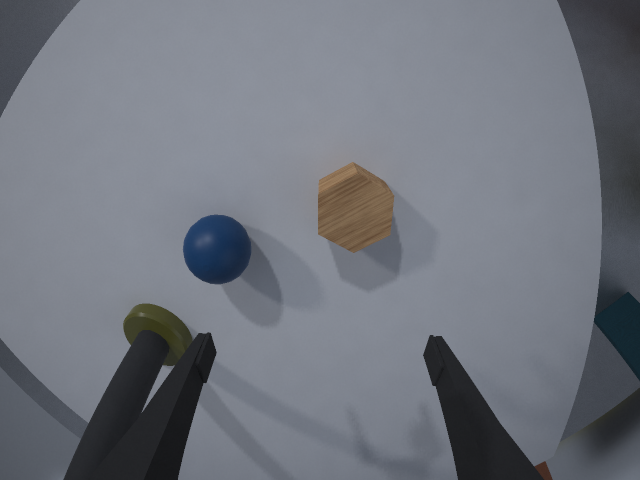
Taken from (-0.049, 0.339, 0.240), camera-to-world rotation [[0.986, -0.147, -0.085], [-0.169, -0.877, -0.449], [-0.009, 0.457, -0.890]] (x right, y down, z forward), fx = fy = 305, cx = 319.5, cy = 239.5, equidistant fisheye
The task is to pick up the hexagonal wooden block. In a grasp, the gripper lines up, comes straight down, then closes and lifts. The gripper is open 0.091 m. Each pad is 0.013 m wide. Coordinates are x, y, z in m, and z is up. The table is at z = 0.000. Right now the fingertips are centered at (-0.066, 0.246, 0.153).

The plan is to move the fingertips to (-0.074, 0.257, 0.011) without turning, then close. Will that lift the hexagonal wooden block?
No.

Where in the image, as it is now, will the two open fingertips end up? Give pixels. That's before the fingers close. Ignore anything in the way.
(254, 203) and (366, 204)

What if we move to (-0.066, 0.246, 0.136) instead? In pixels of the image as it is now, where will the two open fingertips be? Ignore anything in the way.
(224, 316) and (416, 318)

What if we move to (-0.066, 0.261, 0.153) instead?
(200, 316) and (427, 320)

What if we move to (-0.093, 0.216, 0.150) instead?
(192, 378) and (367, 388)

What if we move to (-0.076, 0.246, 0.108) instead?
(220, 285) and (386, 288)

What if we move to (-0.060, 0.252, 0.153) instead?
(221, 332) and (439, 333)

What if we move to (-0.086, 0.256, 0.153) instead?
(167, 327) and (379, 336)

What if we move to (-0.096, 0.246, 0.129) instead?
(176, 310) and (352, 317)

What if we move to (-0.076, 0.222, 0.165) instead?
(208, 395) and (407, 399)
